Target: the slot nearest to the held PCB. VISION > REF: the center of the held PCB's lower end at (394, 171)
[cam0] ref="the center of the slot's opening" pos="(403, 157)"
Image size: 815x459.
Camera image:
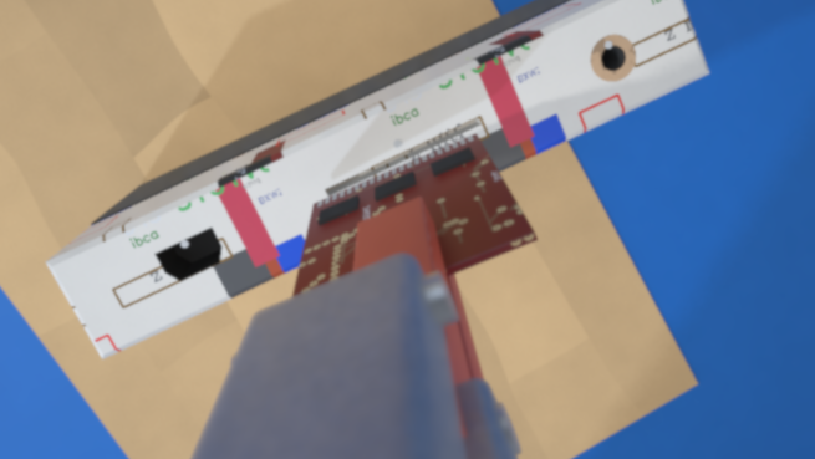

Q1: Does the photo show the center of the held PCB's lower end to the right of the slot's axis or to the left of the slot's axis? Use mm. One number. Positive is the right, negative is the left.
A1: -3.3
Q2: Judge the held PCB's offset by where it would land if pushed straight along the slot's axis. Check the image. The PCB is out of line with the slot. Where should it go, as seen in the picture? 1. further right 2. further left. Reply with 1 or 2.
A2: 1
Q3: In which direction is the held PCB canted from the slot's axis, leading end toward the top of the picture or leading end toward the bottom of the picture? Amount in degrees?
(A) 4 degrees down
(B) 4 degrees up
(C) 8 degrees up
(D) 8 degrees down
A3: C
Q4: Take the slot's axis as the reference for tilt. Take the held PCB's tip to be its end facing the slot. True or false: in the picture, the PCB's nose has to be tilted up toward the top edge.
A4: False
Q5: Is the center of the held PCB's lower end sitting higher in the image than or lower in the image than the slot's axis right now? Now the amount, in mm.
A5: lower, 1.7 mm
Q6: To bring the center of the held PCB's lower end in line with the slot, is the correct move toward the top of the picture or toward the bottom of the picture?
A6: up
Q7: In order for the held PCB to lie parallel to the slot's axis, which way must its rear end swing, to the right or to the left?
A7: right
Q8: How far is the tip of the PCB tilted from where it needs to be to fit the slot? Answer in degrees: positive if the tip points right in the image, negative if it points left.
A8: +4°
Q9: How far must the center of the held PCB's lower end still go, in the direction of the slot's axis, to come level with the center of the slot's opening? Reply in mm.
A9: Hard to tell from nearly end-on: about 7 to 25 mm. A look from the side would settle it.
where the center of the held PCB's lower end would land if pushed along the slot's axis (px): (390, 163)
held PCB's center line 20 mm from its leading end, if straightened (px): (405, 190)
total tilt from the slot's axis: 9 degrees
